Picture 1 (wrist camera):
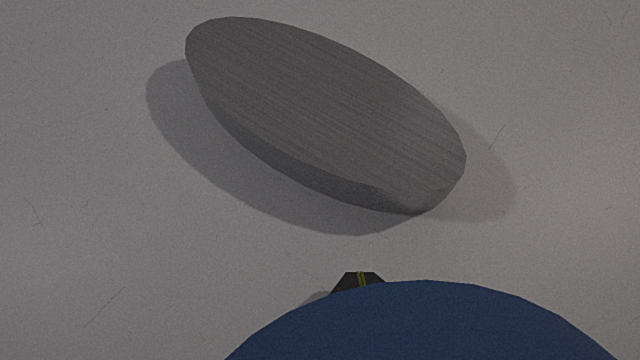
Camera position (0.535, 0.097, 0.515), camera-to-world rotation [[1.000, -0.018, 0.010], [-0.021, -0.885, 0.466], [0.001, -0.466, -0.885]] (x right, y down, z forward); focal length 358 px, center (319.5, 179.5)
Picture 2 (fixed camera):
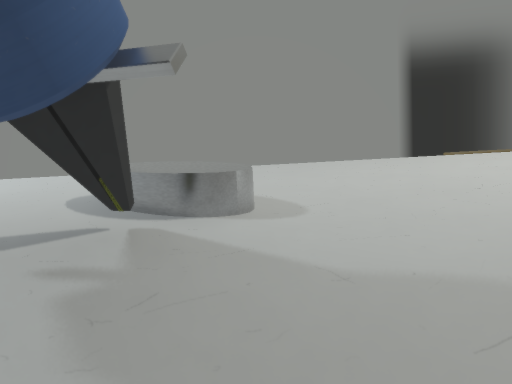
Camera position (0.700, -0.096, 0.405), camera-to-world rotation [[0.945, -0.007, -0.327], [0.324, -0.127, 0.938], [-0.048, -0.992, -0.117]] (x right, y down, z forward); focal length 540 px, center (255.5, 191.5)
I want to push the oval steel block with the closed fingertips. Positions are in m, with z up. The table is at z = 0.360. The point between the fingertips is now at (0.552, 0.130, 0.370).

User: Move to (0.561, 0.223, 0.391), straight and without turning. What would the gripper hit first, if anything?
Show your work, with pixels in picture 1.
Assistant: Path of the gripper's tip: (359, 276) to (367, 65)
Height above the table: 0.010 m to 0.031 m
After 0.034 m, a finger hits the oval steel block at (373, 190).
Answer: The oval steel block

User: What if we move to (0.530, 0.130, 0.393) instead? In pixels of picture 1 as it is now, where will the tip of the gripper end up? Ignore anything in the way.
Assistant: (302, 262)

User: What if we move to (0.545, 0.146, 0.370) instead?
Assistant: (340, 238)
